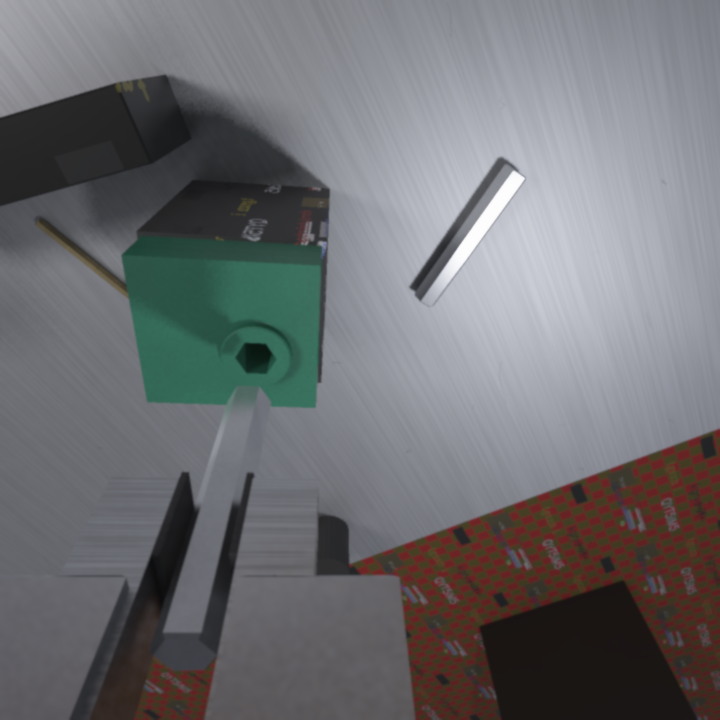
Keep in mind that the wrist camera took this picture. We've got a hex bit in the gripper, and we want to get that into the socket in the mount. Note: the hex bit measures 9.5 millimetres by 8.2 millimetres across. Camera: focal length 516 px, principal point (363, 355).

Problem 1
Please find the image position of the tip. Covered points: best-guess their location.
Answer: (249, 400)
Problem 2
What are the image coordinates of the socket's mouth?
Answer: (255, 358)
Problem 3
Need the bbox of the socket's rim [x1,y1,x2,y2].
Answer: [236, 342, 275, 373]
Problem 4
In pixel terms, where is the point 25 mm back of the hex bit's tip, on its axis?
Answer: (229, 481)
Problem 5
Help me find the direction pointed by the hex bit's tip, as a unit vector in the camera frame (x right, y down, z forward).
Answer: [-0.04, -0.51, 0.86]
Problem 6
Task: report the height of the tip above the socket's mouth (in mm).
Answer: 16.9
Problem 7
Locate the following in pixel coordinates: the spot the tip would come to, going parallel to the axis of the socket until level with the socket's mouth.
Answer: (260, 360)
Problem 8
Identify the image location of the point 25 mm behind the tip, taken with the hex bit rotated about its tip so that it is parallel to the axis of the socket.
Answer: (229, 481)
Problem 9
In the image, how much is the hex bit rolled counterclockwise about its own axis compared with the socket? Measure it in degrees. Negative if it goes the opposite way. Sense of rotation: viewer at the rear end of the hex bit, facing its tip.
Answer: +1
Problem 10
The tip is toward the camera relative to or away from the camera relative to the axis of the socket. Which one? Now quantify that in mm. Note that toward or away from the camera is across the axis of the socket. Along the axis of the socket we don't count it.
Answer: 0.2 mm away
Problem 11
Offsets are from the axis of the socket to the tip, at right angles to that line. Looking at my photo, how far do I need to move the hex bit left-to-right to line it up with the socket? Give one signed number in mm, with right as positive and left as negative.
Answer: -1.1 mm
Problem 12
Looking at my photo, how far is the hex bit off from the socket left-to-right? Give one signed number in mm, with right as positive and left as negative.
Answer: +1.1 mm
